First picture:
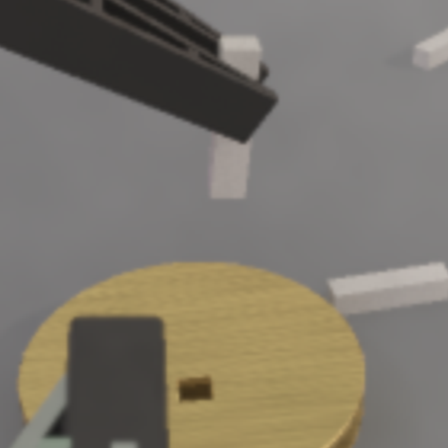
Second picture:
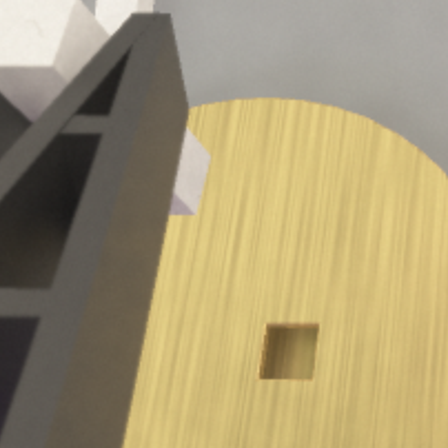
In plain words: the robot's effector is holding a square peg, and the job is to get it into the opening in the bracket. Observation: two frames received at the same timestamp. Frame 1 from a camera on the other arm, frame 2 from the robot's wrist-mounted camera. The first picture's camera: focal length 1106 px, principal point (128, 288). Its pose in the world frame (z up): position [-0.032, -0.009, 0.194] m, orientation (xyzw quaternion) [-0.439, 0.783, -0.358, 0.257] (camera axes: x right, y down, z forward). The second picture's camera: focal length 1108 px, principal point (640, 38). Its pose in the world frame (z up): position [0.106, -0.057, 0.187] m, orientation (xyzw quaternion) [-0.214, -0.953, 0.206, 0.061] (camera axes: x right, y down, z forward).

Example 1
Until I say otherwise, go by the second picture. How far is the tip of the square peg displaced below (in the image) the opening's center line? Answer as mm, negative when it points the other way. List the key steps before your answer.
Tip at (172, 185), opening at (288, 351)
Gap along the axis ≈ 55.8 mm
Pushed straight in, it lands at (299, 291)
Its miss has a component of 60.8 px up in the image
Scale that way ≈ 6.6 px/mm
Offset = 60.8 / 6.6 = 9.2 mm
Answer: -9.2
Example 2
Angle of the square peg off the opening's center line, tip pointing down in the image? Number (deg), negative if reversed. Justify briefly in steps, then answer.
Tip at (172, 185)
30 mm back along its center line: (36, 42)
If it were straight, that would be at (48, 81)
The difference has a component of 42.0 px up in the image
At about 10.81 px/mm, that's 42.0 / 10.81 = 3.9 mm
Its tail end leans asin(3.9 / 30) = 7° that way, so its tip points down in the image
Answer: 7
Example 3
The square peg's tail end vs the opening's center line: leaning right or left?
left
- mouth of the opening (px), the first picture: (195, 388)
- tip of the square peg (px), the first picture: (225, 189)
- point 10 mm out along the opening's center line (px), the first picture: (192, 357)
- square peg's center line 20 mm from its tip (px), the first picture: (234, 101)
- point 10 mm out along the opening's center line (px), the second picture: (270, 340)
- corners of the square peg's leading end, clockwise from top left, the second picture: (149, 156), (211, 156), (196, 215), (132, 214)
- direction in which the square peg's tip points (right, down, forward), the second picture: [0.04, 0.53, 0.85]
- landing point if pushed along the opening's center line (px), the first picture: (233, 385)
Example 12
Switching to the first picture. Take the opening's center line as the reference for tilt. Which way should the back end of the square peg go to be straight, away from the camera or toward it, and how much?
Toward the camera, 5 degrees.
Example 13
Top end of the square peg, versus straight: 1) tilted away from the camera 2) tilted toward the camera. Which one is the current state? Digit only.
1
